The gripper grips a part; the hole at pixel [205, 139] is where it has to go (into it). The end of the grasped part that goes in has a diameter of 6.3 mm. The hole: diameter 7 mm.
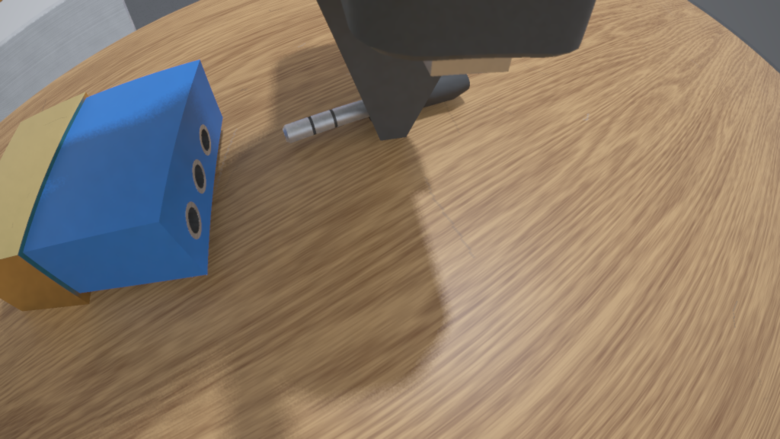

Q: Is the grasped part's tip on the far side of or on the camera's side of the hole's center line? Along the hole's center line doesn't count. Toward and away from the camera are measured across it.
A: far side

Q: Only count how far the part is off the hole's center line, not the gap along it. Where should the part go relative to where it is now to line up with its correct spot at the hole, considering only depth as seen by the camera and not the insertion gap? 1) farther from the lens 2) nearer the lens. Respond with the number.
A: 2

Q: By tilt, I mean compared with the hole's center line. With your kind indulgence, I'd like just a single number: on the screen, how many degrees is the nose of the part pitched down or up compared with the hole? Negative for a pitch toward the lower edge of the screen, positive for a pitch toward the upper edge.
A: -9.2°

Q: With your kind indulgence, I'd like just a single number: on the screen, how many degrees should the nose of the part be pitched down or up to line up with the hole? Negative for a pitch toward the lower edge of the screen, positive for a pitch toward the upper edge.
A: +9.2°

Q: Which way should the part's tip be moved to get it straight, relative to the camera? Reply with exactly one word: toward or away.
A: away

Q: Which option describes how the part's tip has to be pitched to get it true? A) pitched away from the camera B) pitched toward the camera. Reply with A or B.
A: A

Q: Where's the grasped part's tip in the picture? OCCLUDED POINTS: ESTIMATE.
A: [284, 135]

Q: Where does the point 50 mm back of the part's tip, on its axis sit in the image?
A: [420, 92]

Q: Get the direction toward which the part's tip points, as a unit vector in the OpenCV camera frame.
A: [-0.91, 0.36, -0.20]

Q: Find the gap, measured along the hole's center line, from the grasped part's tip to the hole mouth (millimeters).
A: 23.7 mm

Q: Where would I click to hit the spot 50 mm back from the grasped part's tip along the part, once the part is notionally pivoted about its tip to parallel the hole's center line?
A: [432, 113]

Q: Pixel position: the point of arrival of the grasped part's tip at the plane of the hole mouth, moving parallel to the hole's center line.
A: [217, 148]
